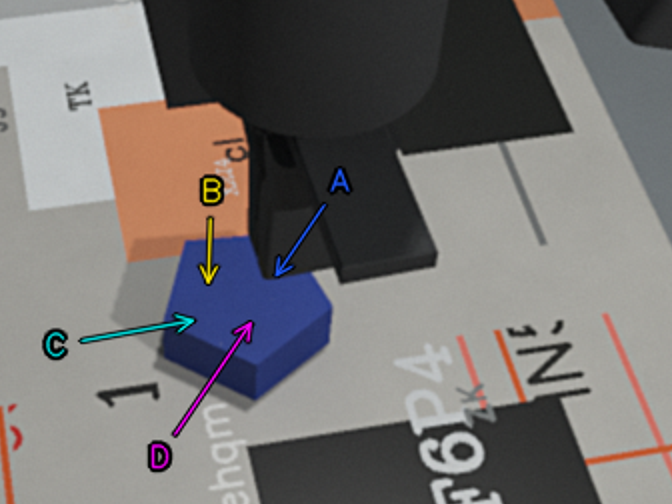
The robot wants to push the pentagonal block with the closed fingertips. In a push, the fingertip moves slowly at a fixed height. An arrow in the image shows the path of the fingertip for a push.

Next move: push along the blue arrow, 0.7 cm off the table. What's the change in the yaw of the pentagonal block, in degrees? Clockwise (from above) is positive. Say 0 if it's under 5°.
0
